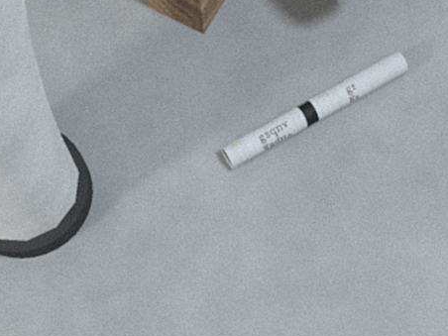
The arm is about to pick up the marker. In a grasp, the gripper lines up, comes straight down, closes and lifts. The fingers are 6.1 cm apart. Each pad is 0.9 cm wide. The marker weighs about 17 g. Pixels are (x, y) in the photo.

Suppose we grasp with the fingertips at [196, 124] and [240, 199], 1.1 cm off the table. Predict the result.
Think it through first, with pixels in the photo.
Way in: clear.
Between the pads: nothing. They close 0.2 cm to the side of it.
Answer: The fingers miss it, and close on air.
